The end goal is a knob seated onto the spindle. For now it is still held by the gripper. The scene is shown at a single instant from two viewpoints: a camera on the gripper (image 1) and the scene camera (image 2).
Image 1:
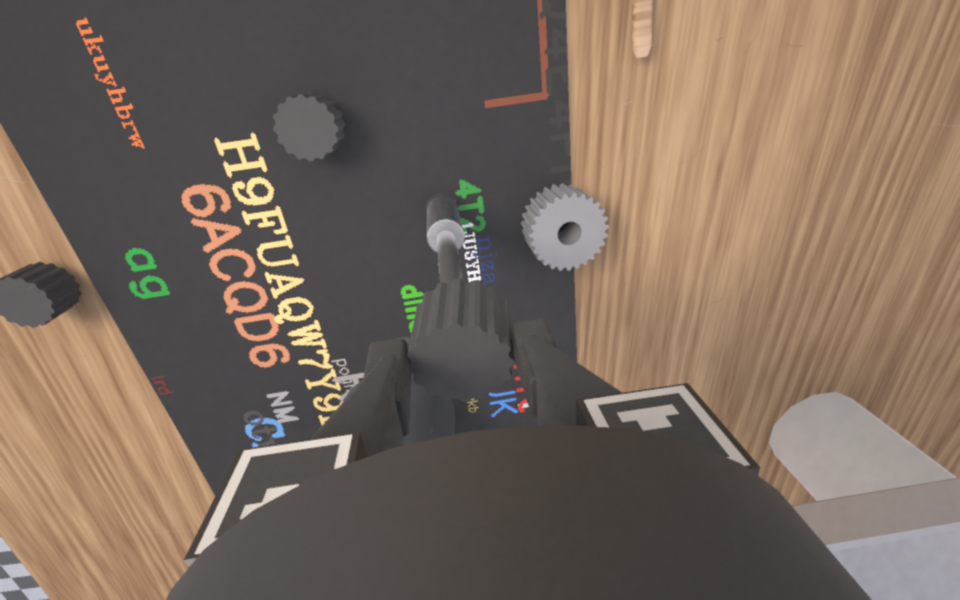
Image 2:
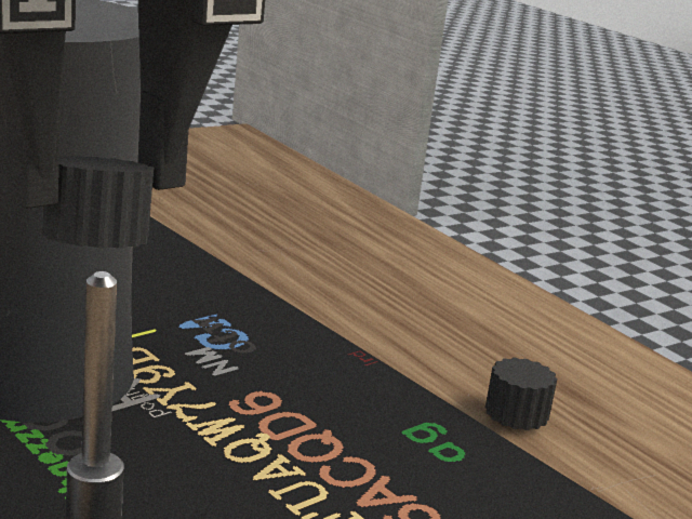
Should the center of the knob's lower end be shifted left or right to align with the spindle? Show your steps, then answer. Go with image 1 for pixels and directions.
Leading end at [463, 317], spindle at [454, 299]
Gap along the axis ≈ 10.1 mm
Pushed straight on, it lands at [460, 301]
Its miss has a component of 5.8 px right
Scale that way ≈ 3.44 px/mm
Offset = 5.8 / 3.44 = 1.7 mm
So: left
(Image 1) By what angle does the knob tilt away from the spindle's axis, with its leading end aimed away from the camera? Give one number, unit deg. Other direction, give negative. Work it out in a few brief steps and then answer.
If it were straight, the knob would be seen about 29° from end-on
It's seen about 38° from end-on
Its rear end leans 38 - 29 = 9° away from the camera, so its leading end points toward the camera
So: -9
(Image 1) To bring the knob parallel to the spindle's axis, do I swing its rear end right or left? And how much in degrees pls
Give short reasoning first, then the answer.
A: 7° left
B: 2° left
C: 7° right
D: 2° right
Leading end at [463, 317]
10 mm back along its center line: [461, 342]
If it were straight, that would be at [466, 337]
The difference has a component of 5.1 px left
At about 3.97 px/mm, that's 5.1 / 3.97 = 1.3 mm
Its rear end leans asin(1.3 / 10) = 7° that way, so its leading end points right
So: C
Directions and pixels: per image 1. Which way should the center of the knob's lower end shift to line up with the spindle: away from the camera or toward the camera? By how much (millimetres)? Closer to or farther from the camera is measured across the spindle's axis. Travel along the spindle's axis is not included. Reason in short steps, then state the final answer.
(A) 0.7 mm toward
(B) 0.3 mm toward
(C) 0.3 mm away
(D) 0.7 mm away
Image 1: leading end at [463, 317], spindle at [454, 299]
Image 2: leading end at [95, 237], spindle at [101, 274]
Let g be the gap along the axis, d the offset away from image 1's camera, and s the offset to the right in image 1
s ≈ 1.7 mm
In image 1 it looks 5.2 mm out along the axis: 0.45 g + 0.89 d - 0.01 s = 5.2
In image 2 it looks 9.2 mm out along the axis: 0.91 g + 0.36 d - 0.2 s = 9.2
Solving: g = 10.2 mm, d = 0.7 mm
So: A
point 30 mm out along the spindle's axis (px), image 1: [462, 357]
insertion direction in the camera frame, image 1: [-0.11, -0.44, 0.89]
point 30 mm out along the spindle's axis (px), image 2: [105, 160]
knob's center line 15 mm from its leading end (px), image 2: [99, 177]
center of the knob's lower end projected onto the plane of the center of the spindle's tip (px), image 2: [94, 274]
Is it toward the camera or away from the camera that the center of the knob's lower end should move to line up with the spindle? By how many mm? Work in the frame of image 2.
away, 0.2 mm
